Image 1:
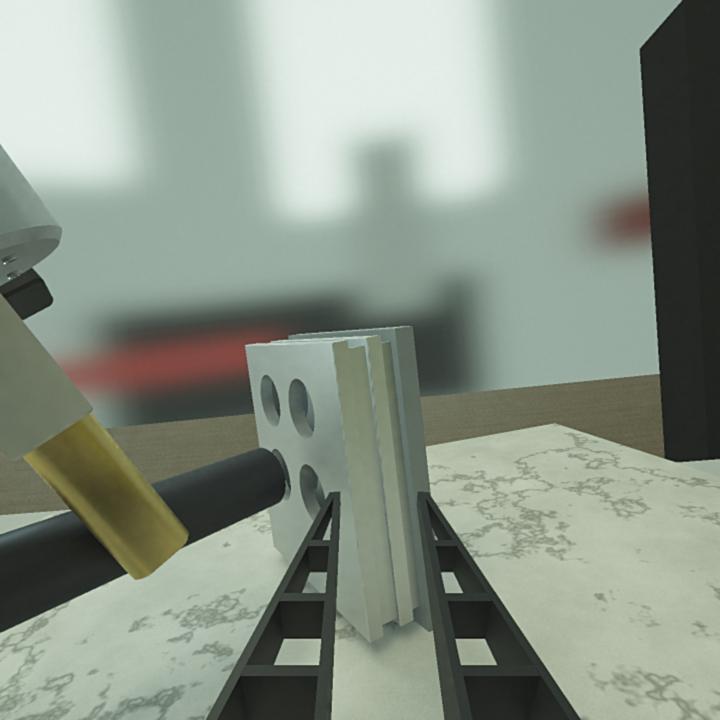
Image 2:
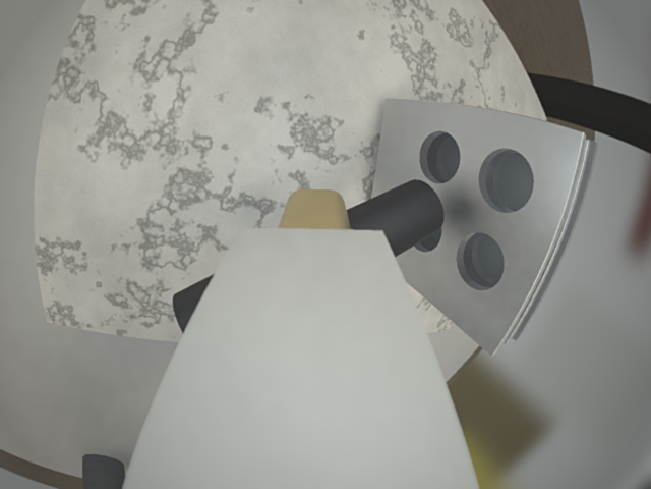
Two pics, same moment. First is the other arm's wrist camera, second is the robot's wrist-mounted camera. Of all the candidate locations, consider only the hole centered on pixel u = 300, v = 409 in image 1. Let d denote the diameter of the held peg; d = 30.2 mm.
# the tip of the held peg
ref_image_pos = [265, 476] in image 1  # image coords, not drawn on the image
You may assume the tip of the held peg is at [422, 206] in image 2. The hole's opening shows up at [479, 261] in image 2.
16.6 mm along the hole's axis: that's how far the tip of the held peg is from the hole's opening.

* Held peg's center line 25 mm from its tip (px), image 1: [224, 492]
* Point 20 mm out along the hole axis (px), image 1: [262, 417]
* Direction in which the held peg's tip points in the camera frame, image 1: [0.63, -0.12, 0.77]
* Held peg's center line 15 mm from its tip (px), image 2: [402, 217]
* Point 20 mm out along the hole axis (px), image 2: [457, 269]
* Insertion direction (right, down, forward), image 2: [0.89, -0.13, 0.44]
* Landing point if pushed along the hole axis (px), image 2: [441, 205]
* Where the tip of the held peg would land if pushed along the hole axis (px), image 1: [295, 467]

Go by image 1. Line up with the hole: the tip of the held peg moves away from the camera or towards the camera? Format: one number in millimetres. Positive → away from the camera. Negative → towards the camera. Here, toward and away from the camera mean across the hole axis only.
-26

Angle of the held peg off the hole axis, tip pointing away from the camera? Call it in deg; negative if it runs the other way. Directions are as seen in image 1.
19

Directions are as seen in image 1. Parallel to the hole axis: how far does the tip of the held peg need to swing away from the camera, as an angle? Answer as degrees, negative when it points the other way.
-19

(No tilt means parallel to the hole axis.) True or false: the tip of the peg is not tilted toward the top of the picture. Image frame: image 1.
False

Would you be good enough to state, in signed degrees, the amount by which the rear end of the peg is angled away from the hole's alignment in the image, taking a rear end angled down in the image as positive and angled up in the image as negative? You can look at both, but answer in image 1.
+4°
